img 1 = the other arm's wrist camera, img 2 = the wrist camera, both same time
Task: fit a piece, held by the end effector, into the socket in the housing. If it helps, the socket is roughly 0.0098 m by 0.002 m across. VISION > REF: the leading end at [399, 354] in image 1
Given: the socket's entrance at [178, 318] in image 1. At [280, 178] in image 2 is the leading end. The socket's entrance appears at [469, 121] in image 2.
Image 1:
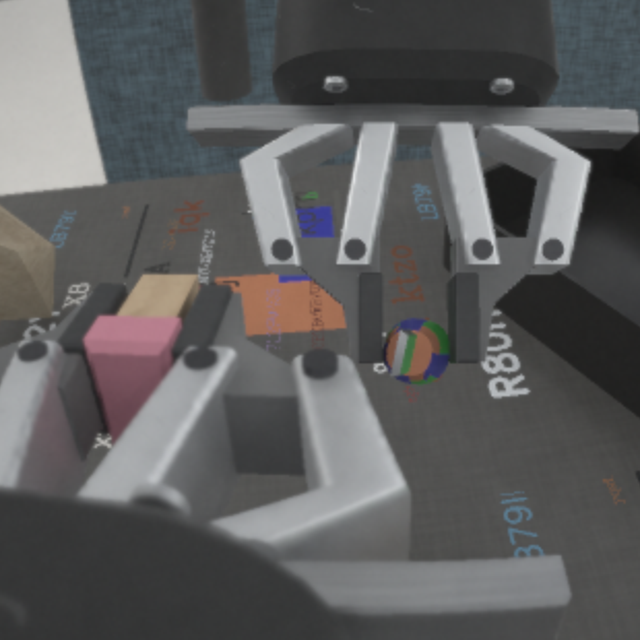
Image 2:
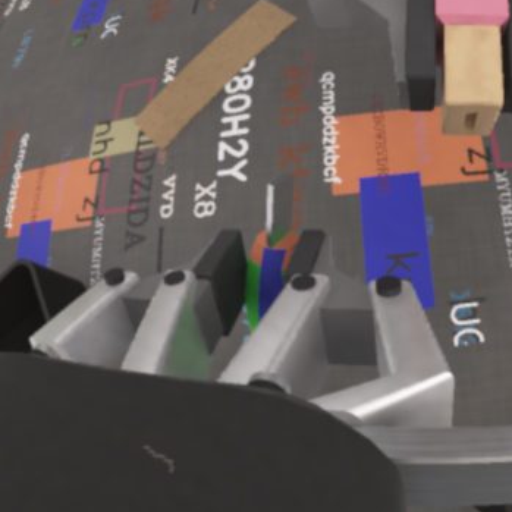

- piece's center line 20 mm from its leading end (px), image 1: [412, 352]
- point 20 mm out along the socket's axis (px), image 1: [204, 265]
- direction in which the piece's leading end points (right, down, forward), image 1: [-0.15, -0.13, -0.98]
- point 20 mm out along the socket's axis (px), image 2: [471, 232]
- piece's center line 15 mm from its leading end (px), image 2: [277, 242]
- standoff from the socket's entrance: 7.8 mm
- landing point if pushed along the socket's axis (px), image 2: [283, 142]
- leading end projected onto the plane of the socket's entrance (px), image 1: [400, 379]
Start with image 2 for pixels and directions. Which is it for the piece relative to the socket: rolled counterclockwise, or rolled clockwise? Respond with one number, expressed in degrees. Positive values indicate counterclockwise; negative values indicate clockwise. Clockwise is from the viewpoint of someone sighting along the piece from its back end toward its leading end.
10
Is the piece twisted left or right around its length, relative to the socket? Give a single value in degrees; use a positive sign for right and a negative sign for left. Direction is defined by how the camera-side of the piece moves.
-10
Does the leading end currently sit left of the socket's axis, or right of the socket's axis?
left
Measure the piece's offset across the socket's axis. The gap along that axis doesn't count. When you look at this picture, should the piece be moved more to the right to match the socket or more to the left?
right
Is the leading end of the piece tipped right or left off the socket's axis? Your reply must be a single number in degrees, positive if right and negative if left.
6
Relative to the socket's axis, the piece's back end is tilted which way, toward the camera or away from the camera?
away
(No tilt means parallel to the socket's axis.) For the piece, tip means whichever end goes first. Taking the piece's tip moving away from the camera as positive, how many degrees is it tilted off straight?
-34°
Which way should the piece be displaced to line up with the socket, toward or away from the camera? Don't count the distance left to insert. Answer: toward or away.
toward
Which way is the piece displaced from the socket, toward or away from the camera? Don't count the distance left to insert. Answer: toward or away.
away
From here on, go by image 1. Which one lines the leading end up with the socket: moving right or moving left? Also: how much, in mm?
39.5 mm left
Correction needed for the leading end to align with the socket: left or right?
left
